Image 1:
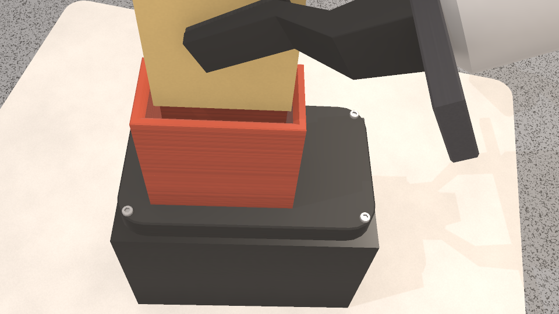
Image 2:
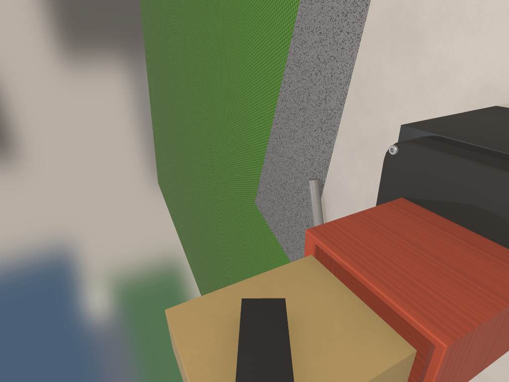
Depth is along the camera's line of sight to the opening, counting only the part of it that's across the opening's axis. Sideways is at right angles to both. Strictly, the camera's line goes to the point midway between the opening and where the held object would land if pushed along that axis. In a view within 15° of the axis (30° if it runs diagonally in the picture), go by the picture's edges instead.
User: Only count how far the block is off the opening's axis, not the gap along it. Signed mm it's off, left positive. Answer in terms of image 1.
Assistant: -1.1 mm
